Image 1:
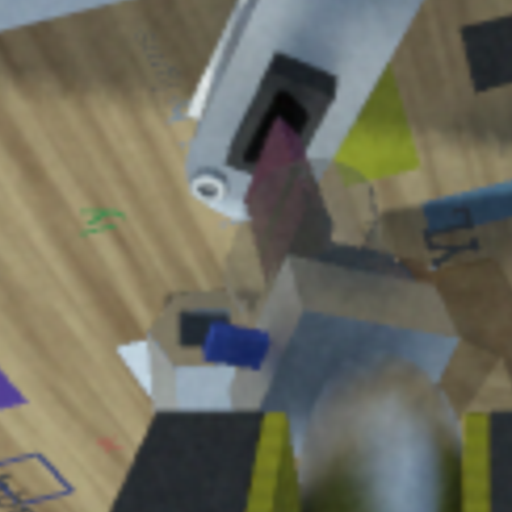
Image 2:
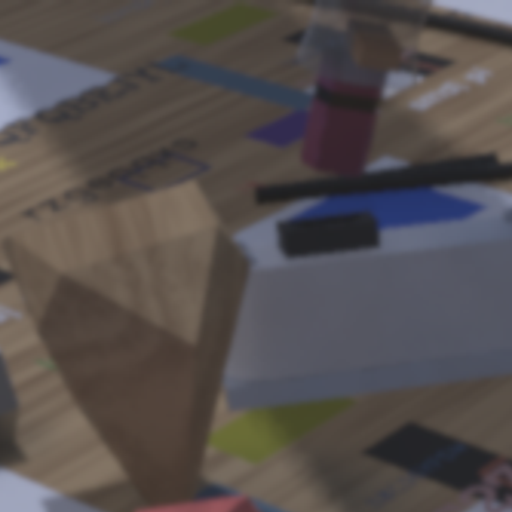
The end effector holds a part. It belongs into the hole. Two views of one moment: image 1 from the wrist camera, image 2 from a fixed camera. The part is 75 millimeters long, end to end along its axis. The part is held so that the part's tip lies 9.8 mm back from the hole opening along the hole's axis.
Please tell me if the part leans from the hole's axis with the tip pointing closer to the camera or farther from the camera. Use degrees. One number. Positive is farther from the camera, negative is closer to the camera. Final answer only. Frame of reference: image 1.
13
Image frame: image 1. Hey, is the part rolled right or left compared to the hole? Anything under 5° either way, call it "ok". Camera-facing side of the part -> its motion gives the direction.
ok
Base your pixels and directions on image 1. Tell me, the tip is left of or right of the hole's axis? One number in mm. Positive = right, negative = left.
0.4
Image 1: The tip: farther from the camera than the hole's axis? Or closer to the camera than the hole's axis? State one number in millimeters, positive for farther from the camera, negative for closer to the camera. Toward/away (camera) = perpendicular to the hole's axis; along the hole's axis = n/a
-2.4
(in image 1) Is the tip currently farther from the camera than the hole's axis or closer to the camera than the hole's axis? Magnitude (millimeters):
2.4 mm closer
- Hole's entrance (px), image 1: (278, 132)
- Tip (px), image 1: (274, 162)
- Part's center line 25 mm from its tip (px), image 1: (307, 261)
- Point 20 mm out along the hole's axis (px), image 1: (258, 222)
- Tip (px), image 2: (334, 169)
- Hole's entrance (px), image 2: (326, 220)
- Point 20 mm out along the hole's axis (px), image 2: (317, 119)
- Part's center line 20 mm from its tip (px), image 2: (356, 73)
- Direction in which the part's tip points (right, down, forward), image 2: [-0.24, 0.80, 0.55]
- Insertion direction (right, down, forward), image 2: [0.06, 0.90, 0.44]
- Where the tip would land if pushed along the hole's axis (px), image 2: (338, 219)
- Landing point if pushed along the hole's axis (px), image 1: (283, 120)
